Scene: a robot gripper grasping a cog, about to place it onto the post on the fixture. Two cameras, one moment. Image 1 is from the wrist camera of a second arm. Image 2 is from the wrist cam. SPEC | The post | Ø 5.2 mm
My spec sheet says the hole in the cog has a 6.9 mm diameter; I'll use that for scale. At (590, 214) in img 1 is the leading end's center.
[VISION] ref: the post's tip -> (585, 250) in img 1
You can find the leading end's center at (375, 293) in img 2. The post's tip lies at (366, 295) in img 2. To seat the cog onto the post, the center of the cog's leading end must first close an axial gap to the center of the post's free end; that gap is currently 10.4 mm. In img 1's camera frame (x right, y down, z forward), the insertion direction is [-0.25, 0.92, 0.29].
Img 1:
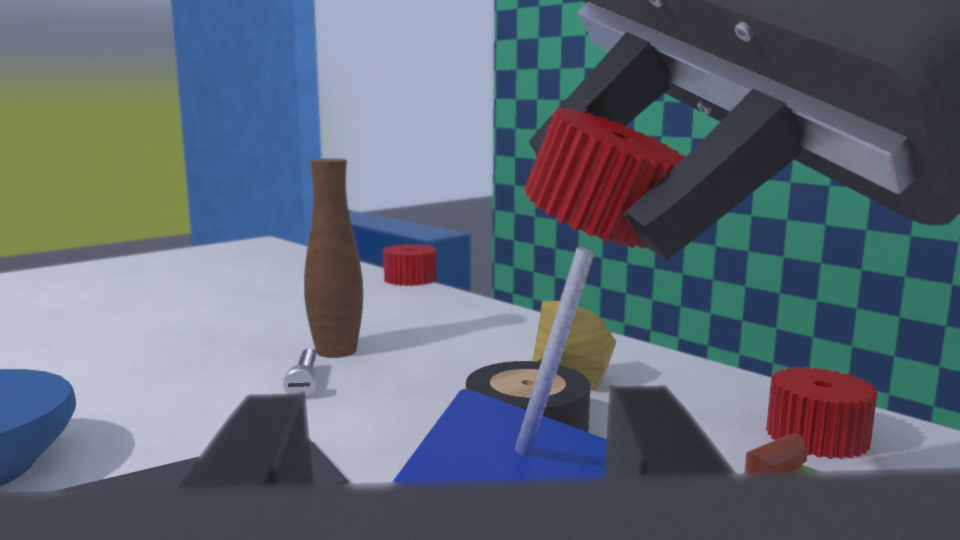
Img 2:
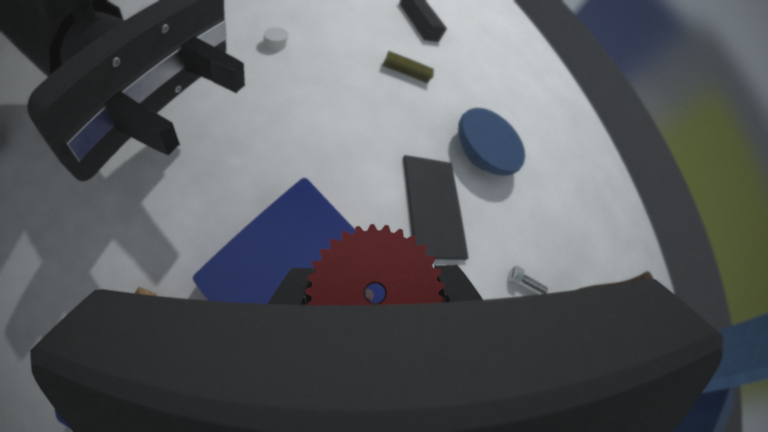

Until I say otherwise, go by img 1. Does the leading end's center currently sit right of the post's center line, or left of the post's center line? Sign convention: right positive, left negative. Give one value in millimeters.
-1.8
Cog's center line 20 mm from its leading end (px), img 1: (618, 149)
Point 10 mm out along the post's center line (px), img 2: (369, 295)
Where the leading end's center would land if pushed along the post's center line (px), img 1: (579, 248)

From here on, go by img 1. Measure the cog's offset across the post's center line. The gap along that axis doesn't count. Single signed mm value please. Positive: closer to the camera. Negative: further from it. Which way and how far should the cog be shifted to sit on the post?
0.9

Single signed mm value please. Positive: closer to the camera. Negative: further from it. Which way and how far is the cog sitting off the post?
-0.9
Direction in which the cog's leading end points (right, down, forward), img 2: [-0.03, 0.23, 0.97]
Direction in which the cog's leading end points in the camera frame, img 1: [-0.33, 0.86, 0.38]

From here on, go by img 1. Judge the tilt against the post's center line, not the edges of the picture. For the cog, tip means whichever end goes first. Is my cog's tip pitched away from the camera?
Yes.
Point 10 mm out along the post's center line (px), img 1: (595, 217)
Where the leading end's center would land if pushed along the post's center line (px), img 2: (371, 293)
